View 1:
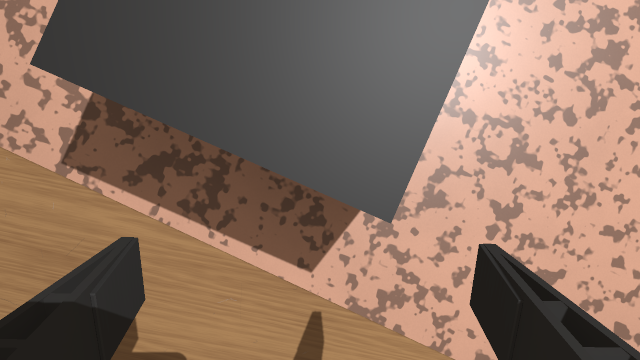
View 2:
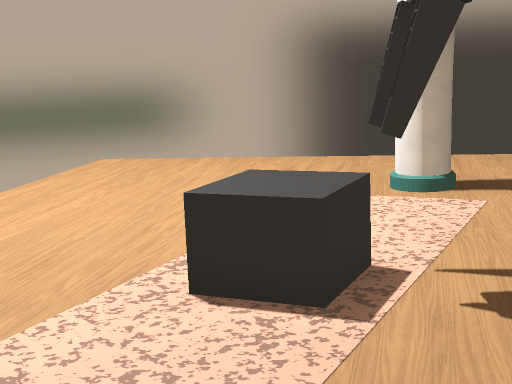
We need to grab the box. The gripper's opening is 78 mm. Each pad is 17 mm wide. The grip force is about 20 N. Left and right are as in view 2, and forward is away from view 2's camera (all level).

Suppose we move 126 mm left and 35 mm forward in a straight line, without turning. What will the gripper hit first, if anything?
Nothing
